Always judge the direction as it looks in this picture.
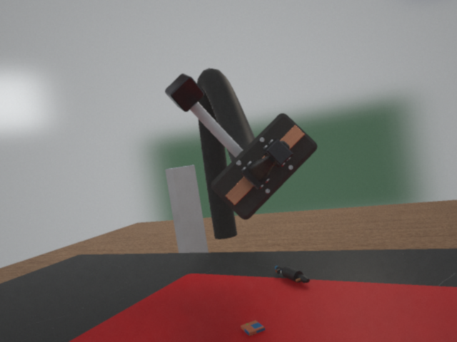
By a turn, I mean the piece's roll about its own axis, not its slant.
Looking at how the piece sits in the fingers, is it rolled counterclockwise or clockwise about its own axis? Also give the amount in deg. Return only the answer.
Clockwise, 1°
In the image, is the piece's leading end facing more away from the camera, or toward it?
Toward
